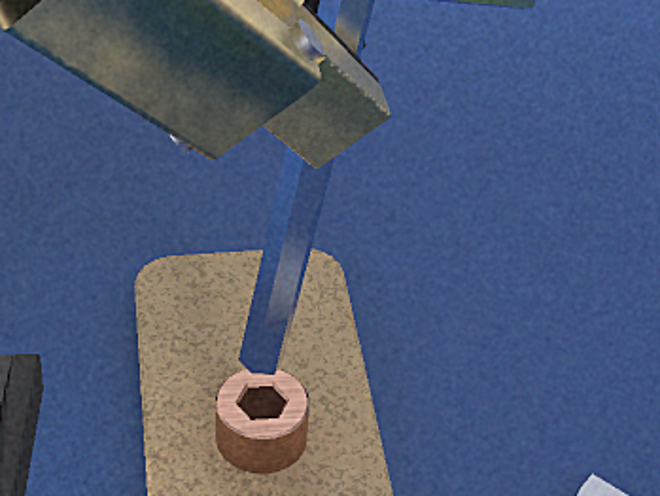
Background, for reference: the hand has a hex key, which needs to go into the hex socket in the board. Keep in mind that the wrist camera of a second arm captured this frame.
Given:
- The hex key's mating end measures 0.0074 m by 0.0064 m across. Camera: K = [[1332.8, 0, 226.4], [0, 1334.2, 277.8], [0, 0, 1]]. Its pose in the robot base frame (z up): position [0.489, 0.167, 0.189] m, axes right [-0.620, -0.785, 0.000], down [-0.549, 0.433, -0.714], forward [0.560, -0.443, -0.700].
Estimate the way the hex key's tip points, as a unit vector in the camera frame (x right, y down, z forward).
[-0.16, 0.78, 0.61]
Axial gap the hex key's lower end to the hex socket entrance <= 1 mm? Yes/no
No
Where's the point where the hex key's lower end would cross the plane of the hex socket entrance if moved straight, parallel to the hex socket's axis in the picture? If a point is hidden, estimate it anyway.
(258, 415)
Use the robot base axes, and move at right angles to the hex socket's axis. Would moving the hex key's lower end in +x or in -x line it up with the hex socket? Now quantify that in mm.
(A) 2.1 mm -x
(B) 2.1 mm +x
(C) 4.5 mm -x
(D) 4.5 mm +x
B
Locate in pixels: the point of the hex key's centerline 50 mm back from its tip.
(324, 95)
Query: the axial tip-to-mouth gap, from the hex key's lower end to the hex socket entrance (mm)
13.2 mm
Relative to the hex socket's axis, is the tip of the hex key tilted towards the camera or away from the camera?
Towards
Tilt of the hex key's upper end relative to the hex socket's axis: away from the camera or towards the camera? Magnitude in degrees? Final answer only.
Away, 7°
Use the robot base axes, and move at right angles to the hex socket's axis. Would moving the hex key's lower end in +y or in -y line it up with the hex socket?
-y
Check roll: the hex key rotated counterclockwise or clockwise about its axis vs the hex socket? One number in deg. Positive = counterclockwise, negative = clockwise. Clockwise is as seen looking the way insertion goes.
2
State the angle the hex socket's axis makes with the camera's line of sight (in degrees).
40°
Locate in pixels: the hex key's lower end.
(260, 362)
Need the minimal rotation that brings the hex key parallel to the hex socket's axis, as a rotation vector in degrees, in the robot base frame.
[-11, 1, 0]
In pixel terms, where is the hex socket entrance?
(262, 400)
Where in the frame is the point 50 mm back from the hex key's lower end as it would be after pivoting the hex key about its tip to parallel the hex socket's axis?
(266, 114)
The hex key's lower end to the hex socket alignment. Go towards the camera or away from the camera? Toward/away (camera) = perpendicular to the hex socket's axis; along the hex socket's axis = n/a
Away
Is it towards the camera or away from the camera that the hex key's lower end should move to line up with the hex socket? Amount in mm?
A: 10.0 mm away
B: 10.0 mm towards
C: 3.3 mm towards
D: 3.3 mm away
D
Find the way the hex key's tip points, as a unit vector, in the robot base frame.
[0.02, 0.19, -0.98]
